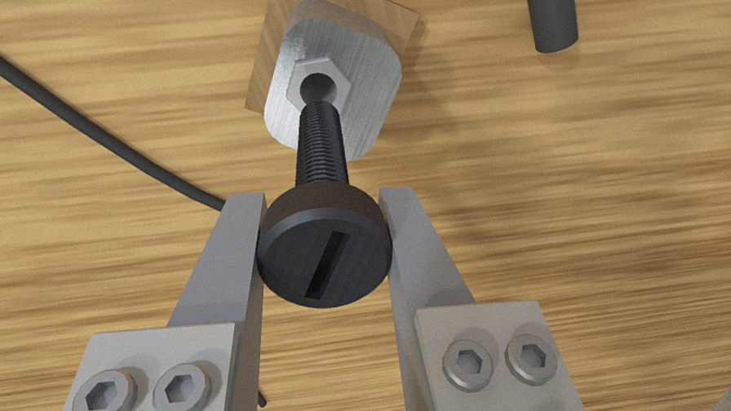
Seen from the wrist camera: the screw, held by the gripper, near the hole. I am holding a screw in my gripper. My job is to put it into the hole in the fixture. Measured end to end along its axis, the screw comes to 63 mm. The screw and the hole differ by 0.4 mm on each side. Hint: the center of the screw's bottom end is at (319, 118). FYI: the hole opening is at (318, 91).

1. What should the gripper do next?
It's lined up and straight, so push it straight in.
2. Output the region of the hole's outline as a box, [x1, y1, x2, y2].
[299, 72, 337, 109]
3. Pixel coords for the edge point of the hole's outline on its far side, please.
(319, 109)
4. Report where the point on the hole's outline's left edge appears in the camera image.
(299, 91)
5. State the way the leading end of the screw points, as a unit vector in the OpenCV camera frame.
[-0.12, -0.57, 0.82]
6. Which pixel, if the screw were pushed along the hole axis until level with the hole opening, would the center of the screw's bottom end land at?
(318, 91)
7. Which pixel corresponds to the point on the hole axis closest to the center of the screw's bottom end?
(319, 118)
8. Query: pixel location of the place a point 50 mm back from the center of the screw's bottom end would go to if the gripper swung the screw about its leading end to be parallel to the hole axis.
(324, 221)
